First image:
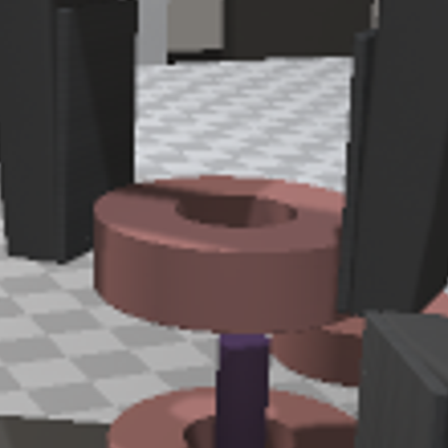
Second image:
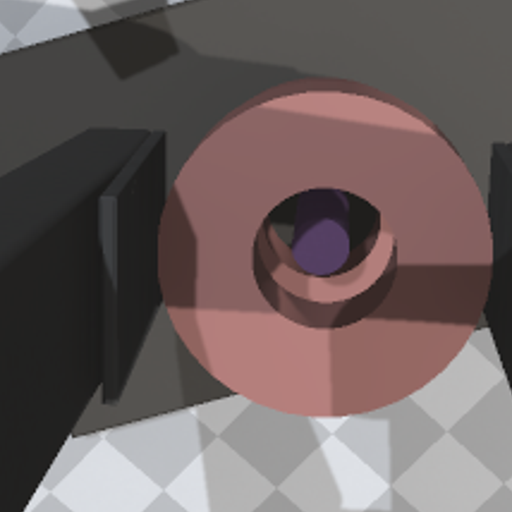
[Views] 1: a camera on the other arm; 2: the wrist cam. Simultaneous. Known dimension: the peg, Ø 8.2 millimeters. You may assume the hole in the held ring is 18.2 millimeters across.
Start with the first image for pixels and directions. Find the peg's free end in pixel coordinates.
x=244, y=340
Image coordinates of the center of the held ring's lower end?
x=233, y=286
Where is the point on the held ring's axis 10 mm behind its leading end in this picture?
x=235, y=222
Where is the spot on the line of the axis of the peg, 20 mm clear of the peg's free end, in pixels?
x=249, y=214
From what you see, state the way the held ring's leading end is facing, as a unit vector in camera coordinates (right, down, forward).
[-0.01, 0.92, 0.38]
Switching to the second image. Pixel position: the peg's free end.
x=320, y=246
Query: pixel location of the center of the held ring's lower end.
x=325, y=236
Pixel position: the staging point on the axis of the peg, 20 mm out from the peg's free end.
x=318, y=285
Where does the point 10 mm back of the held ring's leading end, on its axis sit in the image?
x=324, y=255
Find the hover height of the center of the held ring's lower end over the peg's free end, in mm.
9.7 mm
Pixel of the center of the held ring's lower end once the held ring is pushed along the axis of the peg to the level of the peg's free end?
x=326, y=220
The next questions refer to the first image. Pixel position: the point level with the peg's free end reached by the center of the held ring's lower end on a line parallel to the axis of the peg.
x=231, y=347
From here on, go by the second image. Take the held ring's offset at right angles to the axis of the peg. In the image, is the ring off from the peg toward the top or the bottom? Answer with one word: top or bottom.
top
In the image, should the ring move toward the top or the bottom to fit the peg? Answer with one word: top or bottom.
bottom
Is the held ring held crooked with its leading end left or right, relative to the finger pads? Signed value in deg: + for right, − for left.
0.0
